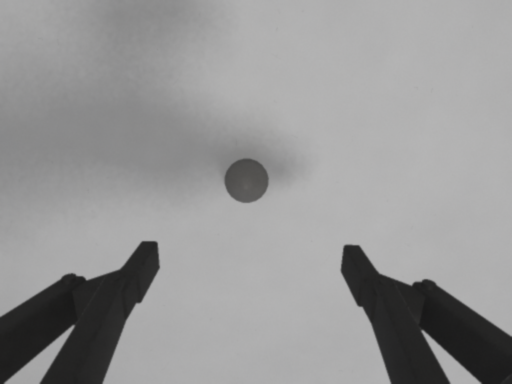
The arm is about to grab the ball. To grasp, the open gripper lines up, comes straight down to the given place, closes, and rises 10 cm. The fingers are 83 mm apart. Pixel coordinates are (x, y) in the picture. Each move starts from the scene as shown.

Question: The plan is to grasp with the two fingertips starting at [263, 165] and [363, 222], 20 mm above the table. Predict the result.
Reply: A finger hits the ball on the way in.

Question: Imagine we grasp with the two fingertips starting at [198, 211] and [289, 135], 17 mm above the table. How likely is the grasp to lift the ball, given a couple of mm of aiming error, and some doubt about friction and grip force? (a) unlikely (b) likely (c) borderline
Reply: b

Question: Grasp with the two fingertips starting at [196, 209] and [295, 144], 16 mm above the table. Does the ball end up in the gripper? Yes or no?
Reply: Yes

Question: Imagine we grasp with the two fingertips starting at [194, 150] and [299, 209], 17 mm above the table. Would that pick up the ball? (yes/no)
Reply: yes

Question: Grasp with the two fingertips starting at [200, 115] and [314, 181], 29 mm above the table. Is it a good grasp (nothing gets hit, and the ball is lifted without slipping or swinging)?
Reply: No

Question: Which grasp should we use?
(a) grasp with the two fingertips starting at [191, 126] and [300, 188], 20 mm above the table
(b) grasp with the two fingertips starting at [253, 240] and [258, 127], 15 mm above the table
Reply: (b)
